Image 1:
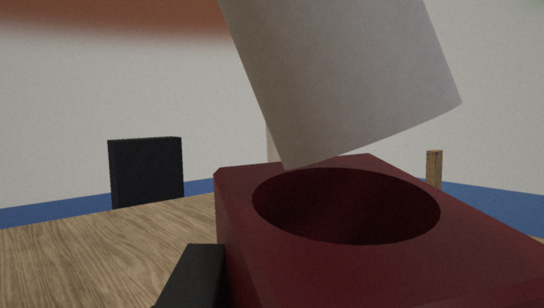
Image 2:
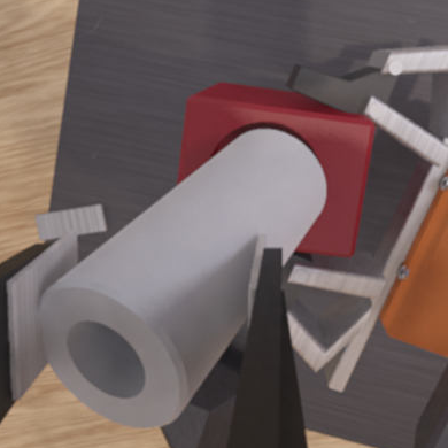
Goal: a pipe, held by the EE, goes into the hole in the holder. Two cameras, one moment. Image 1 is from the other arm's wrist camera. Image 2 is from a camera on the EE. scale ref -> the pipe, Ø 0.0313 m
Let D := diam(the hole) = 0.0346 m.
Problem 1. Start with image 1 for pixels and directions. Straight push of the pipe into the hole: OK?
No. Swing the pipe's tail end 24 degrees to the right and 10 degrees toward the viewer, pivoting on its leading end. Move the pipe 3.8 mm to the left and 1.2 mm away from the viewer. Then push it straight in.
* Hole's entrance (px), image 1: (341, 196)
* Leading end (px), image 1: (366, 136)
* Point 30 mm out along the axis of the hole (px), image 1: (350, 31)
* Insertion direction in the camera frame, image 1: [0.01, 0.96, 0.29]
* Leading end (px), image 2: (273, 181)
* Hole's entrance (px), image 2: (263, 178)
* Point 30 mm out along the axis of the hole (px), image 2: (257, 207)
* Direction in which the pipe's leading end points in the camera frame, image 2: [0.35, -0.35, 0.87]
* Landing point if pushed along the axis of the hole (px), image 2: (274, 171)
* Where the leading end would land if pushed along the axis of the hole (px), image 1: (362, 201)

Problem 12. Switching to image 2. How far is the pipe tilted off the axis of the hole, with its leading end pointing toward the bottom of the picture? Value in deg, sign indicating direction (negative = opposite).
-13

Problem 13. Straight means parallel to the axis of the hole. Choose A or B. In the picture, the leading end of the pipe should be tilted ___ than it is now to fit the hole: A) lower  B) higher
A

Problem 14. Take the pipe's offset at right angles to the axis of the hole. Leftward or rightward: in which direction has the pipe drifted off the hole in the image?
Rightward

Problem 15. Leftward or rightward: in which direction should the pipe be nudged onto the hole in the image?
Leftward
